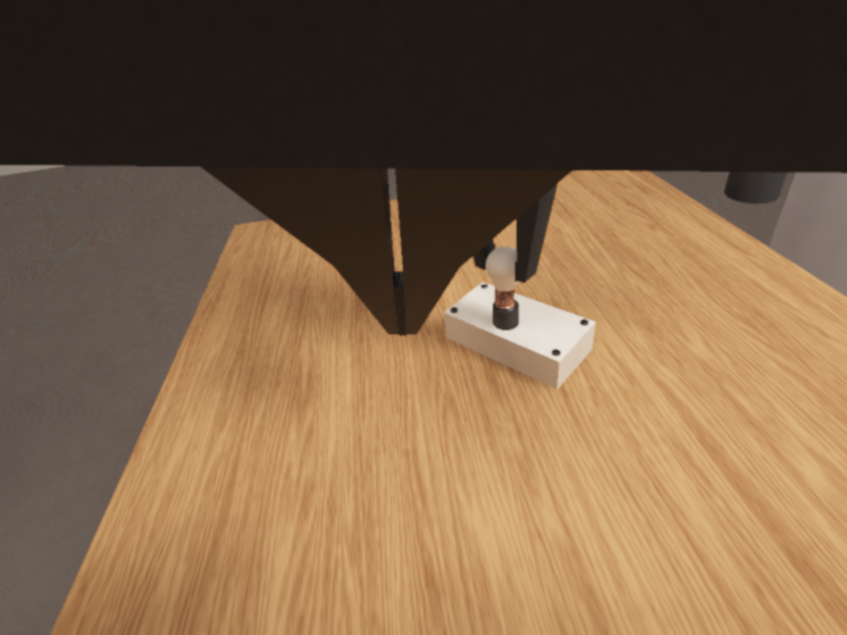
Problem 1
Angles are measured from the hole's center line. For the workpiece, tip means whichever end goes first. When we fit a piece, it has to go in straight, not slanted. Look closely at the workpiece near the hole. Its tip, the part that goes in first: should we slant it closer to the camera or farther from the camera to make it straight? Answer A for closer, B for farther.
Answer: B
